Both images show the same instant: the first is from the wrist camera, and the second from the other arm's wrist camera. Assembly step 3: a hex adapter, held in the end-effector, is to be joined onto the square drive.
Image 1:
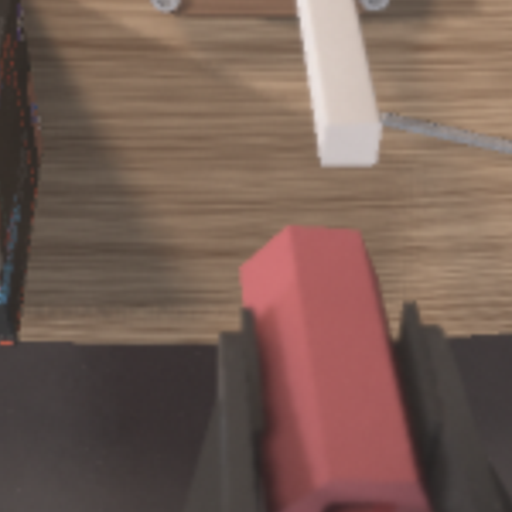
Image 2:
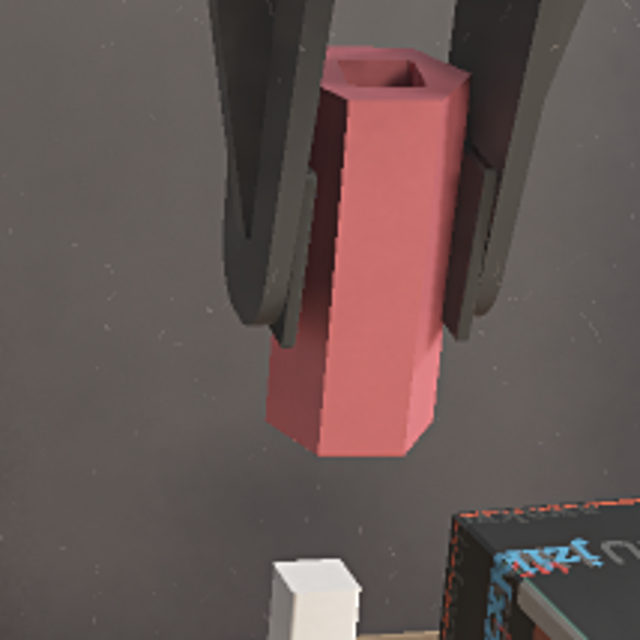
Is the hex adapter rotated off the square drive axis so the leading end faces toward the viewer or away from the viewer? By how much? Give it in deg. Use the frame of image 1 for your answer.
away, 4 degrees
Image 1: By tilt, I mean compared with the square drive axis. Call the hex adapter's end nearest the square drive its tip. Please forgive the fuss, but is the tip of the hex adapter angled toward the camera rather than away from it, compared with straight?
No
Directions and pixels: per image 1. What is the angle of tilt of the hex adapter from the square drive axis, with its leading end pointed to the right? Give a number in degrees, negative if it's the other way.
-3
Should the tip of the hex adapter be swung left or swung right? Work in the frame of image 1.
It should be swung right.
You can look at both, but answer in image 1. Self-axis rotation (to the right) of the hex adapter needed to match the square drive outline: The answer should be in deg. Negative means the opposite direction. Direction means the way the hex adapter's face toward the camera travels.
-9
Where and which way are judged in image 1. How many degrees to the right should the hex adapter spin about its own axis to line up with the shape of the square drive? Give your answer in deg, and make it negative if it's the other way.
-9
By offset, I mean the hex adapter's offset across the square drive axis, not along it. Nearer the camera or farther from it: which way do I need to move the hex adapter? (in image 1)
Nearer the camera.
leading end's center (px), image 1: [309, 271]
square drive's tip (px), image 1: [350, 144]
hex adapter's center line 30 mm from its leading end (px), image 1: [348, 494]
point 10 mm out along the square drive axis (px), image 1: [362, 208]
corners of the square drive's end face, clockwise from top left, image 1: [325, 124], [382, 123], [375, 164], [320, 166]
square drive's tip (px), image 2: [316, 575]
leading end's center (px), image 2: [348, 423]
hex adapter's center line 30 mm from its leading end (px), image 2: [378, 110]
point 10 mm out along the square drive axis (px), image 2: [325, 473]
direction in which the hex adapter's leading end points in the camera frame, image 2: [-0.05, 0.87, 0.50]
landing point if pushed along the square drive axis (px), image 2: [338, 531]
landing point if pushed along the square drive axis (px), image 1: [301, 200]
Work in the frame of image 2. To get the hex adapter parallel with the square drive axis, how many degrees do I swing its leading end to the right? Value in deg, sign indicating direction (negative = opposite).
0
